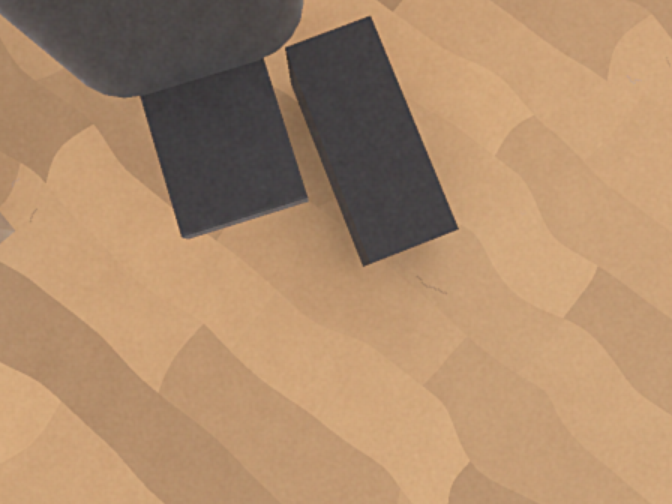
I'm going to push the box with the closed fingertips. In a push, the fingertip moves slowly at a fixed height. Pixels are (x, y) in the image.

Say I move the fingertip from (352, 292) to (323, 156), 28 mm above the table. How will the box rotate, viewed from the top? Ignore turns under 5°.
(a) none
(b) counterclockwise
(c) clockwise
a
